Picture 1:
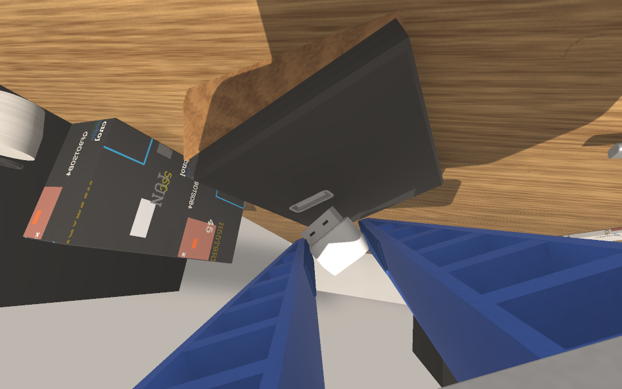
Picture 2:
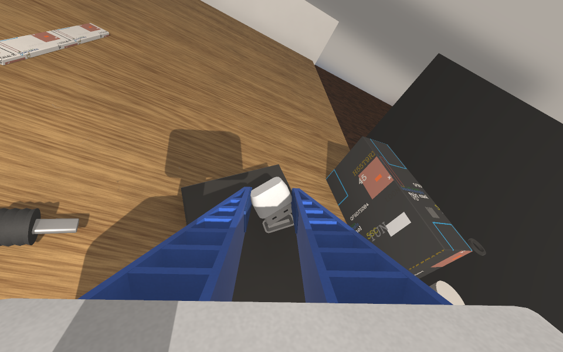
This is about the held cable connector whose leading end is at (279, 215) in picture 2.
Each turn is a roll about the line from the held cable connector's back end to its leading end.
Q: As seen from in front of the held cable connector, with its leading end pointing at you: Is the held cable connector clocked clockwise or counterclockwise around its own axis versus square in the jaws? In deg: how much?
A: 24 degrees clockwise
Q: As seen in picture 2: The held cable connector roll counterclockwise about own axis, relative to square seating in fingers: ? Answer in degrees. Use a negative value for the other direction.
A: 24
